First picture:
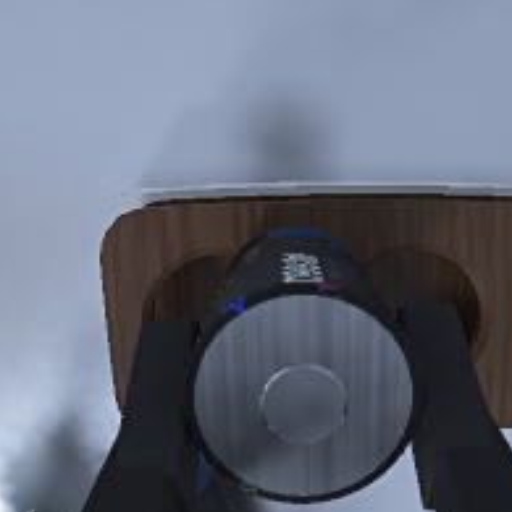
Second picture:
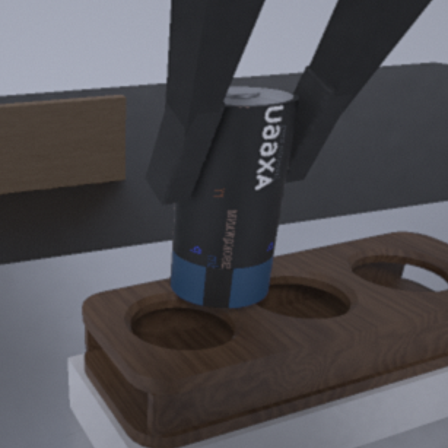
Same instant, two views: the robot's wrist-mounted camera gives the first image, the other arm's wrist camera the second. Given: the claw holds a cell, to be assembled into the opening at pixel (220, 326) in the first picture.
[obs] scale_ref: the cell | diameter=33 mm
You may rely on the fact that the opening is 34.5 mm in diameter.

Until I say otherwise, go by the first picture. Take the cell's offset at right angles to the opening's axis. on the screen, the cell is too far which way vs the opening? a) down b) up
b

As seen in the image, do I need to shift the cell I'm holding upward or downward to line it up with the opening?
downward

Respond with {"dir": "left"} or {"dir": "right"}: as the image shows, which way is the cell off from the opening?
{"dir": "right"}

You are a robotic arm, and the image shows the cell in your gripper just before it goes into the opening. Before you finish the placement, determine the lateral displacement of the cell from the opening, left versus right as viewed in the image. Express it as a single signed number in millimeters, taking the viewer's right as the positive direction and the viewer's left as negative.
+17.6 mm

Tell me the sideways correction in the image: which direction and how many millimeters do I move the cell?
Left, 17.6 mm
